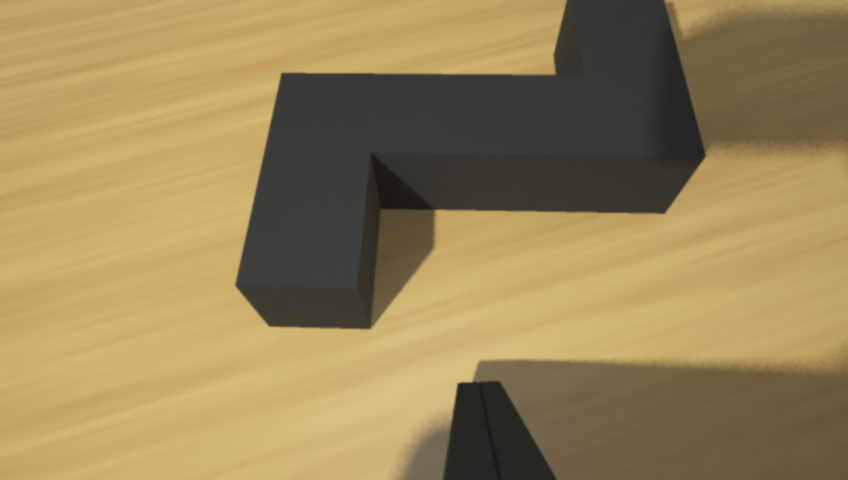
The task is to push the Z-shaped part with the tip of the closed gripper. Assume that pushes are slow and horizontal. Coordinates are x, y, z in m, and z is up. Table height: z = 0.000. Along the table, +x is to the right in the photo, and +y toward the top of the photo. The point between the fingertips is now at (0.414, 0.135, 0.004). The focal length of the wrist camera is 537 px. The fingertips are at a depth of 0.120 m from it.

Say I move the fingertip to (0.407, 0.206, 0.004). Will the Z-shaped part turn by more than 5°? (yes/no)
yes
